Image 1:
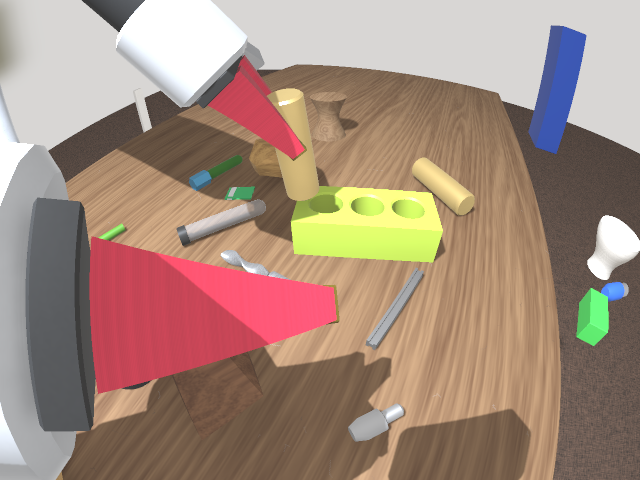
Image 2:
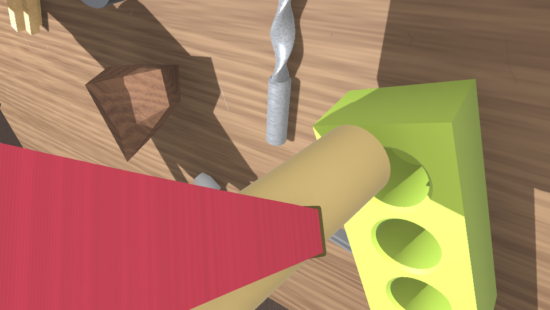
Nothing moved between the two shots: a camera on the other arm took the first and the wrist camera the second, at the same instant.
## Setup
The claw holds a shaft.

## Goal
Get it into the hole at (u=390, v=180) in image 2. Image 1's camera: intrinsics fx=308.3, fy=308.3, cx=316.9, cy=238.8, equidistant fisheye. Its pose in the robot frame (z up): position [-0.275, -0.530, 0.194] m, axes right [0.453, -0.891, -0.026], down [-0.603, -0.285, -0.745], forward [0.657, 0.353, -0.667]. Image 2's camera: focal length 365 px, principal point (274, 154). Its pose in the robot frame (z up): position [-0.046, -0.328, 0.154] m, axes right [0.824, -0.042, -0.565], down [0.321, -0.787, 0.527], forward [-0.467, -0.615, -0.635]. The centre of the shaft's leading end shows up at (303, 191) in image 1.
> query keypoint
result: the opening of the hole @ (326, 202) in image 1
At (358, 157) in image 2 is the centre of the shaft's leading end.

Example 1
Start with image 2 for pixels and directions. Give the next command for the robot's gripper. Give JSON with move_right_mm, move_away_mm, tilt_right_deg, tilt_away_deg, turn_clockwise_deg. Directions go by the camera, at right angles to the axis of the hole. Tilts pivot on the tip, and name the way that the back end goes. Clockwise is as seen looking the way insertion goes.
{"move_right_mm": 15.1, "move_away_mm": 12.5, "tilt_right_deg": 9, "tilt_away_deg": -1, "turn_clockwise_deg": 0}
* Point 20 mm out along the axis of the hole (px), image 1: (326, 182)
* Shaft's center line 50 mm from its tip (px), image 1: (292, 141)
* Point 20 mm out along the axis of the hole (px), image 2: (371, 211)
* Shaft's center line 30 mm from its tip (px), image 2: (307, 198)
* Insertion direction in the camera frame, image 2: [0.56, -0.53, 0.64]
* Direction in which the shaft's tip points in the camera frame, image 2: [0.69, -0.44, 0.58]
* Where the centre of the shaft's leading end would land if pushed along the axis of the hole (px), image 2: (372, 140)
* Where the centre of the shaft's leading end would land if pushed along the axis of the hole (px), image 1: (304, 203)
